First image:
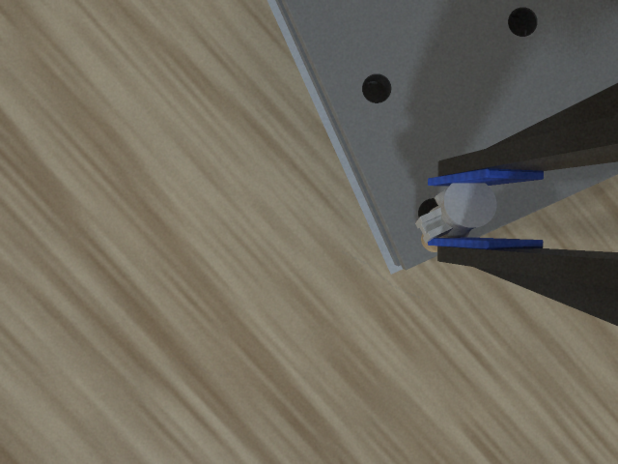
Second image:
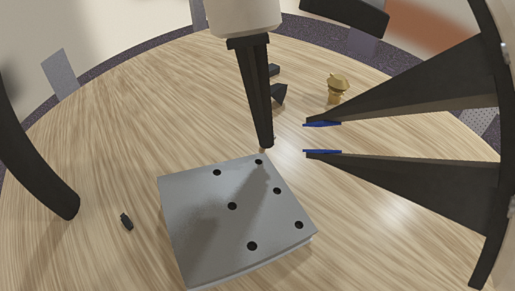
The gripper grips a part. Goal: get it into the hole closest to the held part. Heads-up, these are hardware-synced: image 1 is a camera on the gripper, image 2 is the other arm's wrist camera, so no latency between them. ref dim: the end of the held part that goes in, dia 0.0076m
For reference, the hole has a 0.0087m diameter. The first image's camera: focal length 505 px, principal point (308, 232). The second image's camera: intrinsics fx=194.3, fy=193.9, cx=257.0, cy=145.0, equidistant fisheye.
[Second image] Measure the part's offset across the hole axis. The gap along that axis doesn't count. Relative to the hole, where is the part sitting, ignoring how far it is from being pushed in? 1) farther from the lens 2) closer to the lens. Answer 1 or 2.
1
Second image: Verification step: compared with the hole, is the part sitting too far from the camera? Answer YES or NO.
YES
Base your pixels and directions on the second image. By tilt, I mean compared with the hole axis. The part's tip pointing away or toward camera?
away
